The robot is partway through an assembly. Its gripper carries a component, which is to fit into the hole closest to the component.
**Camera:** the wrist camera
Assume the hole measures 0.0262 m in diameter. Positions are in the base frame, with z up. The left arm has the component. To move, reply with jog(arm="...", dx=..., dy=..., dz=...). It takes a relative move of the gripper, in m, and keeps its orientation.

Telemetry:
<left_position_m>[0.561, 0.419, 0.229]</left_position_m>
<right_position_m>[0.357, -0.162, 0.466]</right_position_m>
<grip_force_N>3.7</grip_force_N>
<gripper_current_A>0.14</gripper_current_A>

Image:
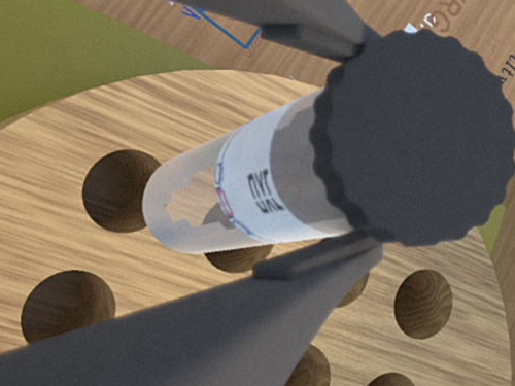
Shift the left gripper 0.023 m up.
jog(arm="left", dx=0.000, dy=0.000, dz=0.023)
